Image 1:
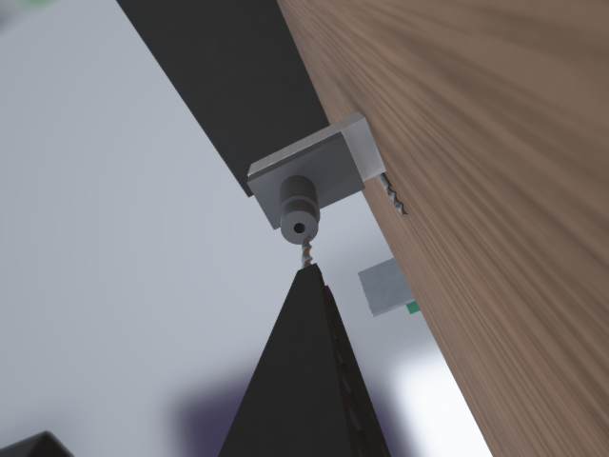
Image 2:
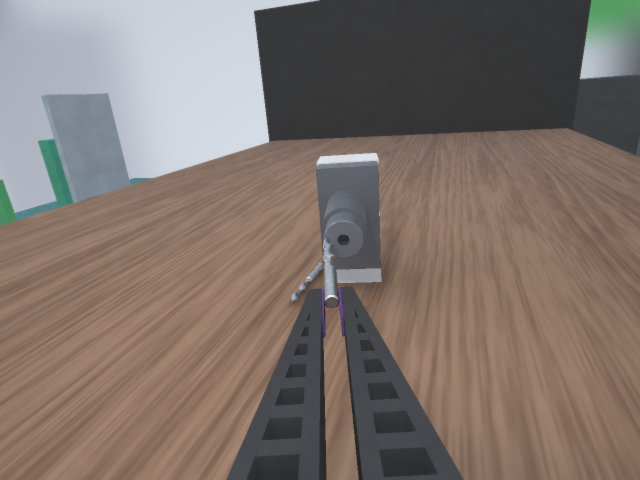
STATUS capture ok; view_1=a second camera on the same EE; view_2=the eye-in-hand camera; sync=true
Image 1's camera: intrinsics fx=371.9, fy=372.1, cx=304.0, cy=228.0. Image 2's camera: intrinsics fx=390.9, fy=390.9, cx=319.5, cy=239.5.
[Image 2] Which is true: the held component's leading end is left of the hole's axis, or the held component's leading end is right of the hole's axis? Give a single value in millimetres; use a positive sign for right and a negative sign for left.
-7
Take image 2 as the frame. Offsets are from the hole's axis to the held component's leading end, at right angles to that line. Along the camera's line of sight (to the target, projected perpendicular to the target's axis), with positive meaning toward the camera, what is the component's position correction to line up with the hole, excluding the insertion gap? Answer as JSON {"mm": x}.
{"mm": 2}
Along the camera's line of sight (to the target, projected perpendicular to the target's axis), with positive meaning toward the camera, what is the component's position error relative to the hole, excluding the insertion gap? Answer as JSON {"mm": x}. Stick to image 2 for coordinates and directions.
{"mm": -2}
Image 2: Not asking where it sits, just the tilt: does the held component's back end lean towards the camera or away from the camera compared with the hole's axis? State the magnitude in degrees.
Towards, 1°
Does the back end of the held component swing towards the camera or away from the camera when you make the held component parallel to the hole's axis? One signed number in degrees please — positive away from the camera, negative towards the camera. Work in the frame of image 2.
1
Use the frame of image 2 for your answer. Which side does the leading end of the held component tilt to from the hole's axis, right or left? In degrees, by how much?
Left, 5°
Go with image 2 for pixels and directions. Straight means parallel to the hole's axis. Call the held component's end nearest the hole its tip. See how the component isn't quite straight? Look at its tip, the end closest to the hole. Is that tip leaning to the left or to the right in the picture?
Left
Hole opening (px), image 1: (299, 228)
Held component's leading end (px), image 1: (306, 239)
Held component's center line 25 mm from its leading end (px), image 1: (307, 261)
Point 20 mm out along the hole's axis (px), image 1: (300, 247)
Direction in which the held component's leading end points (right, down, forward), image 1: [0.00, -0.35, 0.94]
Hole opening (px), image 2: (343, 240)
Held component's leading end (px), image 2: (328, 242)
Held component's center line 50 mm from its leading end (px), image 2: (331, 293)
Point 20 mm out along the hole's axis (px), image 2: (341, 256)
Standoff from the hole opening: 0 mm
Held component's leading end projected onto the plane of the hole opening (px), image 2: (328, 241)
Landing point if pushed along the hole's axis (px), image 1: (306, 239)
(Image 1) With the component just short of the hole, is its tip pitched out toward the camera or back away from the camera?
Back away from the camera
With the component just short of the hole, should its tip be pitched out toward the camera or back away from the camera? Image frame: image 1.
Out toward the camera
